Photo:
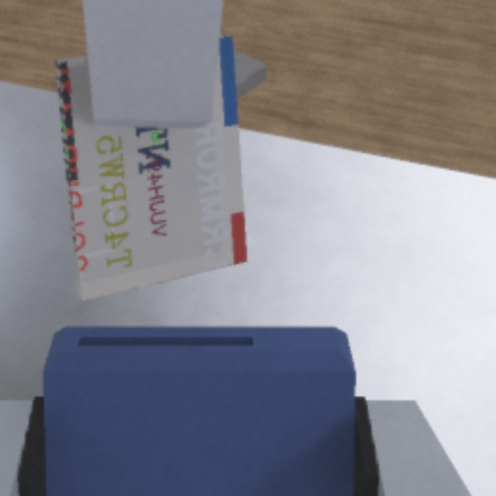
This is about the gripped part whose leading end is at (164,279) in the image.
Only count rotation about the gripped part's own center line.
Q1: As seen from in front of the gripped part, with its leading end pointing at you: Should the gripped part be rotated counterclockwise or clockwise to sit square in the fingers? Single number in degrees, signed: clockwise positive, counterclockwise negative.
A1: -25

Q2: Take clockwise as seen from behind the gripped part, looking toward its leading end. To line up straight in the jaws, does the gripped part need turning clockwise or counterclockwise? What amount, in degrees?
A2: Clockwise, 25°
